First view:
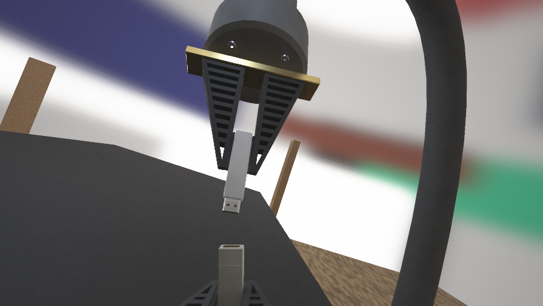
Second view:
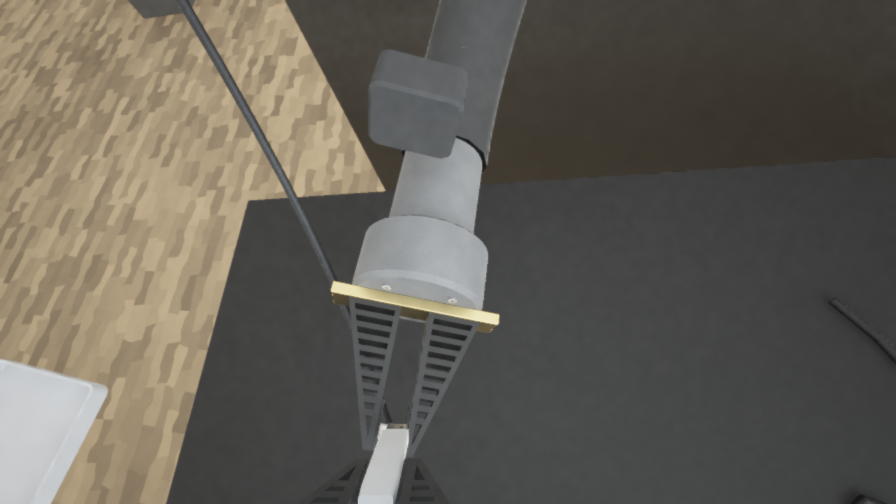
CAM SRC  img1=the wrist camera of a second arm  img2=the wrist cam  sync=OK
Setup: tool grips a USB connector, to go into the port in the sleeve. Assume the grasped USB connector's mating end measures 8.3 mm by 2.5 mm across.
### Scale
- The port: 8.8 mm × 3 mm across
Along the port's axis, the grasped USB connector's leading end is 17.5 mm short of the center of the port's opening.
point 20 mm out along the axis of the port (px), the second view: [395, 436]
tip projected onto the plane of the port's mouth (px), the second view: [395, 425]
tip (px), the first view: [230, 212]
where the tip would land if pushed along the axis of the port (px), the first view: [230, 248]
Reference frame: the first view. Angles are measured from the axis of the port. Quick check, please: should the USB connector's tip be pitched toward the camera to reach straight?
No
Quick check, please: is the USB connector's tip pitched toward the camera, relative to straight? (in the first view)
Yes
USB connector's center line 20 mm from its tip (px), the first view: [236, 175]
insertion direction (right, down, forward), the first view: [0.00, 1.00, -0.07]
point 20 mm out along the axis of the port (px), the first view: [231, 206]
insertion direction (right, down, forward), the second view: [-0.17, 0.38, 0.91]
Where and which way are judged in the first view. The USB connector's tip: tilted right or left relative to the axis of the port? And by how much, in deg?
9° left
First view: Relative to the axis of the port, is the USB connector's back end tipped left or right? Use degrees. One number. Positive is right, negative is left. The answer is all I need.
9
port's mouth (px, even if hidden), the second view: [393, 434]
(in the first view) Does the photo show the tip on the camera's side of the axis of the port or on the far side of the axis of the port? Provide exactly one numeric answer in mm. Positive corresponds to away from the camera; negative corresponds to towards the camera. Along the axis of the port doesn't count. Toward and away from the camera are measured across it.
-3.3
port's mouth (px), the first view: [231, 246]
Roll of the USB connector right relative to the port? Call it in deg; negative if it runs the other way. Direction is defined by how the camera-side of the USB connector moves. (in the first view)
12
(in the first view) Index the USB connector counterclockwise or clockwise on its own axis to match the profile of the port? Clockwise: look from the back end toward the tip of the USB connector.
clockwise
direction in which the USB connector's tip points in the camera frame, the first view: [-0.09, 0.88, -0.47]
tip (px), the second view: [397, 426]
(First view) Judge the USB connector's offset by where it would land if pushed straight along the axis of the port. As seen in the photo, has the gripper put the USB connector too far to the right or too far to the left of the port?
It has put it too far to the left.
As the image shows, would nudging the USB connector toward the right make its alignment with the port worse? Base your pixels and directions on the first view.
No
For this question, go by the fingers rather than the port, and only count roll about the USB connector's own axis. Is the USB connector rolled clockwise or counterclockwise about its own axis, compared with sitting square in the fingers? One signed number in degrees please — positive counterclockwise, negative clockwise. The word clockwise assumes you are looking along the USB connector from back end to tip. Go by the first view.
0
